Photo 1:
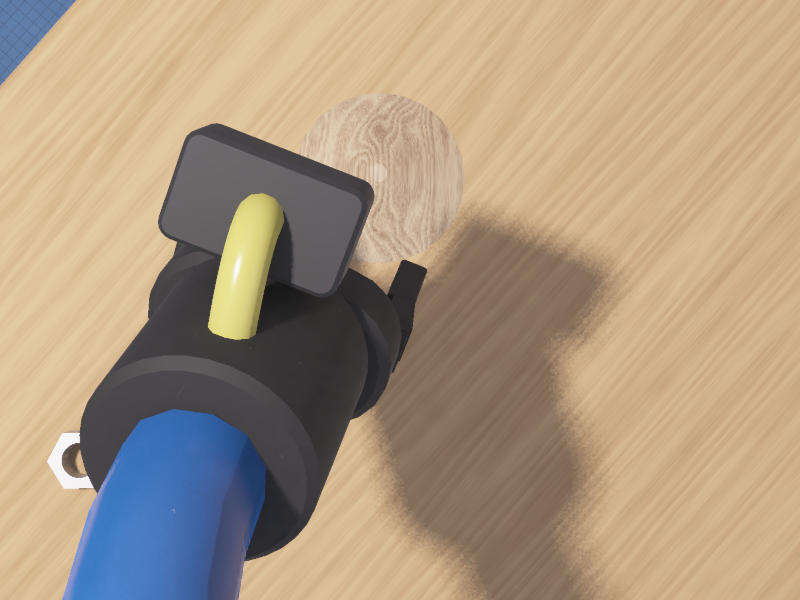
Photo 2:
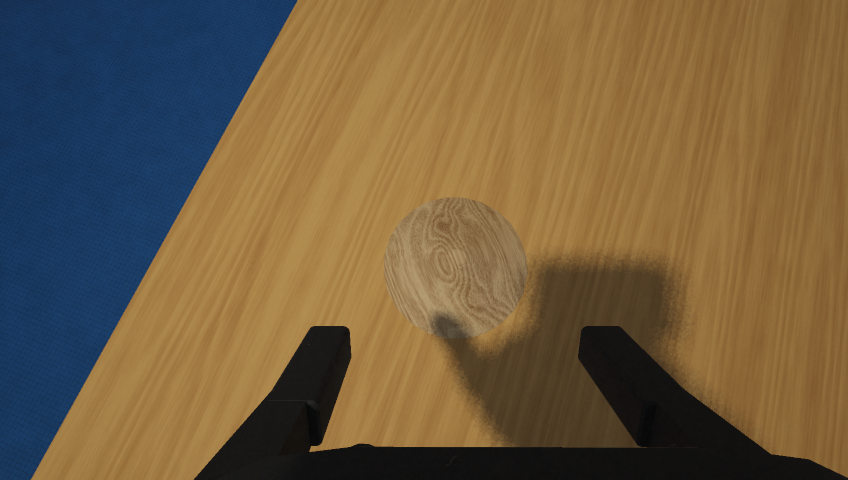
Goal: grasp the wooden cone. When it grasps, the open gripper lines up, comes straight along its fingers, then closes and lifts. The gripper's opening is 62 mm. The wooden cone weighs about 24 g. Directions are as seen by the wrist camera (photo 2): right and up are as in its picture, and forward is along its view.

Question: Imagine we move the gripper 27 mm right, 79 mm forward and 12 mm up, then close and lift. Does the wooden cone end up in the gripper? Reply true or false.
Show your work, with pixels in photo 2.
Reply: Open fingertips: (437, 273) and (564, 272)
Their height above the table: 25 mm
Way in: clear.
Between the pads: nothing. They close 6 mm short of it.
Answer: false
